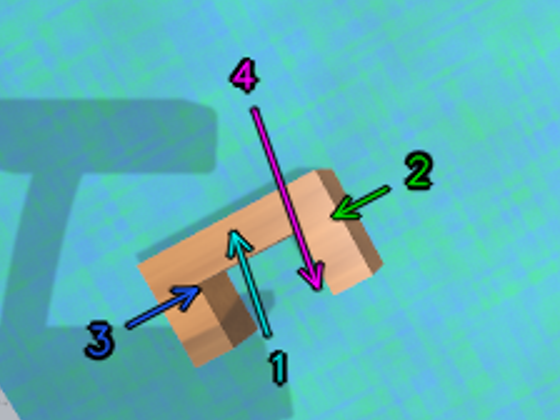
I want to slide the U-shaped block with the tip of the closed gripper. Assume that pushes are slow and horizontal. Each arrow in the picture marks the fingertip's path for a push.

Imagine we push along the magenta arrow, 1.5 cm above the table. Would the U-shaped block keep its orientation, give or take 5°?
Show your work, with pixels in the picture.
The push goes from [254, 109] to [317, 286].
In the picture, it goes mostly down.
The center of mass is at [261, 254].
The push's line passes right of the center of mass.
Pushing down, right of the center of mass, turns it clockwise.
Answer: No.
